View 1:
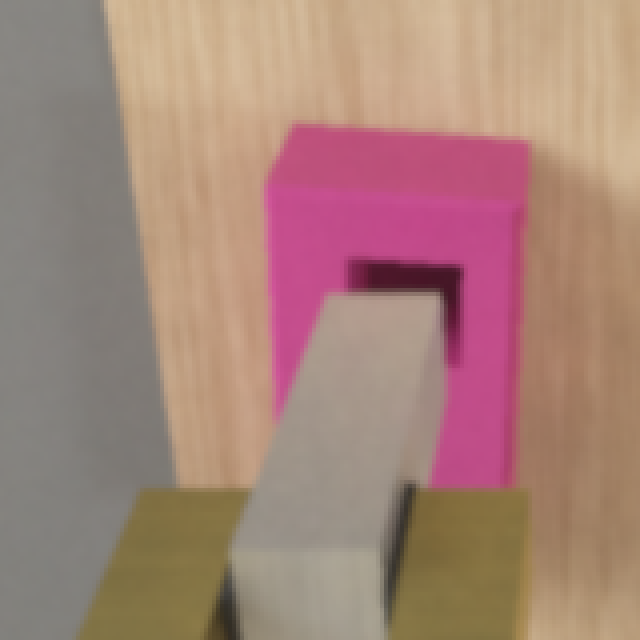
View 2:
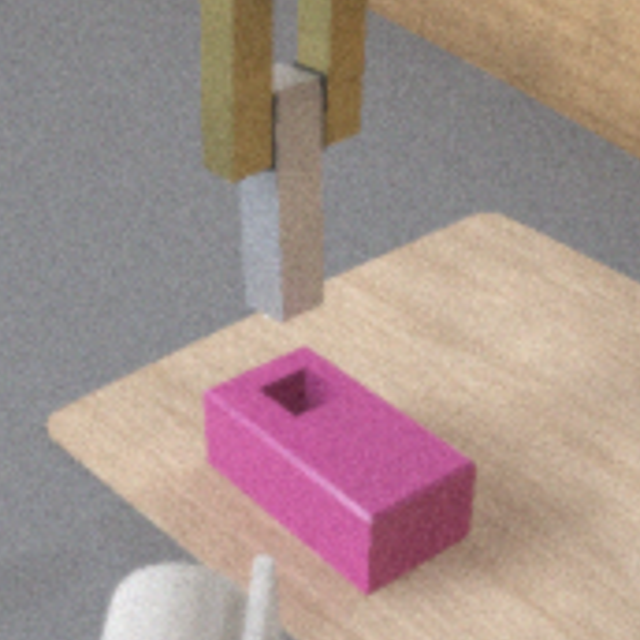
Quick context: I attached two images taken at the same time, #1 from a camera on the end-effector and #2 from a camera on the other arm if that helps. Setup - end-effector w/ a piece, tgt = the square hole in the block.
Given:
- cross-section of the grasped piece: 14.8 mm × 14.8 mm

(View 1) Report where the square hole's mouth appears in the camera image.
[404, 313]
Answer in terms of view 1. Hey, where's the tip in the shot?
[388, 345]
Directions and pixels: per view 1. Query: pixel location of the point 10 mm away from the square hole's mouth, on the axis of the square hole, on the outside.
[396, 345]
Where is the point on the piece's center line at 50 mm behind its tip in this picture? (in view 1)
[331, 541]
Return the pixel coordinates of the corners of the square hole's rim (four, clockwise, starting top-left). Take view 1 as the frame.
[346, 257], [463, 265], [461, 368], [348, 360]
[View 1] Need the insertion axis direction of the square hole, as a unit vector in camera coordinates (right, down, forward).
[0.00, -0.55, 0.84]
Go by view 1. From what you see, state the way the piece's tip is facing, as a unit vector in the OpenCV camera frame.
[-0.01, -0.51, 0.86]
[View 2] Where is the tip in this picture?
[285, 303]
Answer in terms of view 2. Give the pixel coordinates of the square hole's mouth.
[300, 391]
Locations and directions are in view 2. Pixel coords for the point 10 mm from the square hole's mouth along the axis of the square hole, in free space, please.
[300, 361]
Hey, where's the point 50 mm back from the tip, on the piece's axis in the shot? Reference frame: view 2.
[278, 128]
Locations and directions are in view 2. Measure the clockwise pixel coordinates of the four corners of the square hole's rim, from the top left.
[257, 388], [305, 366], [344, 394], [295, 417]
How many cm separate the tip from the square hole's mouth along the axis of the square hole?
2.44 cm
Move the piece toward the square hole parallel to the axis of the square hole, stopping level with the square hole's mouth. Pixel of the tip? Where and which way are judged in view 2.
[285, 378]
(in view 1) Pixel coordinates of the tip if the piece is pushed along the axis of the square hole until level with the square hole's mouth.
[408, 268]
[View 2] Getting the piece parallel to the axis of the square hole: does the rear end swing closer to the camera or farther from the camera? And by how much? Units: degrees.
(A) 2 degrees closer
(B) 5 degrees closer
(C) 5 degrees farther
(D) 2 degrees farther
A
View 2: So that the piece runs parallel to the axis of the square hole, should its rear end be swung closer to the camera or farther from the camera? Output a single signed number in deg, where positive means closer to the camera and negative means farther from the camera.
+2
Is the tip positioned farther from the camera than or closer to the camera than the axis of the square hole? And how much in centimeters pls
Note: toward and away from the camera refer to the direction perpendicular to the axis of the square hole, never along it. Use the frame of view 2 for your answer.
farther, 0.61 cm
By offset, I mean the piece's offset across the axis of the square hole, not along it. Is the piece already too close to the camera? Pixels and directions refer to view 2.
No
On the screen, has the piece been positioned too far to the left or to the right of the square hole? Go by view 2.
It has been positioned too far to the left.
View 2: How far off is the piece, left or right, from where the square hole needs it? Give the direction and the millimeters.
4.1 mm left
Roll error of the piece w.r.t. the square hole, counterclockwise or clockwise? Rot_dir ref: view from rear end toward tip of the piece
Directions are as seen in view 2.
counterclockwise
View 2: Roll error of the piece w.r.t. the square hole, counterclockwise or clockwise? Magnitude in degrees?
counterclockwise, 4 degrees
